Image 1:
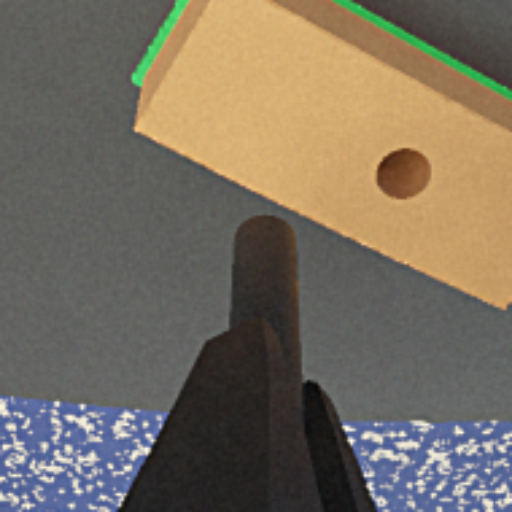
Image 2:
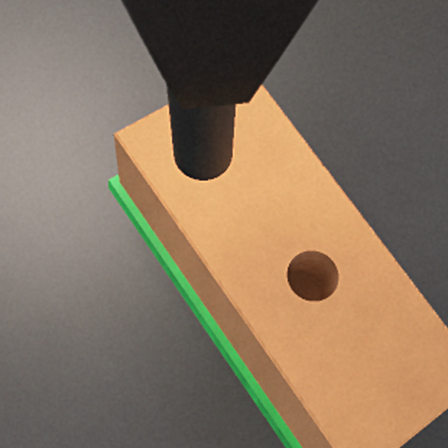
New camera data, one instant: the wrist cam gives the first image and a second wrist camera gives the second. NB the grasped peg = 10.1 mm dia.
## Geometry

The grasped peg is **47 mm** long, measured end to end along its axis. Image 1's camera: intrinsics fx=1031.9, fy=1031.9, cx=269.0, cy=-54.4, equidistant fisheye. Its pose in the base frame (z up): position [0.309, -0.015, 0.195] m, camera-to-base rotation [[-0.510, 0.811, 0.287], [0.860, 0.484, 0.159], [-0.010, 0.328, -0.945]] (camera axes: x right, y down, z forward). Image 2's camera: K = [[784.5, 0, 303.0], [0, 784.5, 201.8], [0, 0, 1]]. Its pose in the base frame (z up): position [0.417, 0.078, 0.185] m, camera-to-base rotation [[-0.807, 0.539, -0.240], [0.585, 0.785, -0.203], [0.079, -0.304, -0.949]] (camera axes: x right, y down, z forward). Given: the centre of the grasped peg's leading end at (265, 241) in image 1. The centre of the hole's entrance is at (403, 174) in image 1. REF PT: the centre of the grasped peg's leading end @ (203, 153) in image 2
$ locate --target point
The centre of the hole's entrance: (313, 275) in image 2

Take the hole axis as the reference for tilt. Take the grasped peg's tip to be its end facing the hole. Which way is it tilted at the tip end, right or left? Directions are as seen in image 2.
right
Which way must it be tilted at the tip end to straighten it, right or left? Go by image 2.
left
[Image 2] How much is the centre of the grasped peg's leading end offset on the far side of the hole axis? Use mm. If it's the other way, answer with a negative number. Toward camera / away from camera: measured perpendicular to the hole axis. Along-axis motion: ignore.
5.1
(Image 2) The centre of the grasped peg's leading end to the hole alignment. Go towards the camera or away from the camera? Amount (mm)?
Towards, 5.1 mm
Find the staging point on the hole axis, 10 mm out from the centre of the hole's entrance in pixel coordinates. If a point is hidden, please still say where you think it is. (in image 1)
(412, 198)
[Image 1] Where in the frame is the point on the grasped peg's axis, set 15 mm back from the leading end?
(264, 294)
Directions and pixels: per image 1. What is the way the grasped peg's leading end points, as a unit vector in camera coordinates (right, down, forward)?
[0.00, -0.27, 0.96]
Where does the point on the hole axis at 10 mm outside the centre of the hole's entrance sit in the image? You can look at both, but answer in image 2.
(322, 261)
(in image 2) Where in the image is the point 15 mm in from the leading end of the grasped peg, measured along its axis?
(202, 113)
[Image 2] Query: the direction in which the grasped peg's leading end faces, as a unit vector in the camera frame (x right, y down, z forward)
[-0.11, 0.35, 0.93]
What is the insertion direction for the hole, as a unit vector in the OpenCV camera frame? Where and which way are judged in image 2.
[-0.17, 0.36, 0.92]
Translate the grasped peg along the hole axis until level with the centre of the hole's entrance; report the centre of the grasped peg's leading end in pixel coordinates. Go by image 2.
(196, 209)
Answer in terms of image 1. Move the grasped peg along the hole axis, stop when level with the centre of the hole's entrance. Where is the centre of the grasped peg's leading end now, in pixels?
(258, 167)
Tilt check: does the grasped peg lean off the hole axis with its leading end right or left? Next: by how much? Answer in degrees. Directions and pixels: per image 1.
Right, 3°
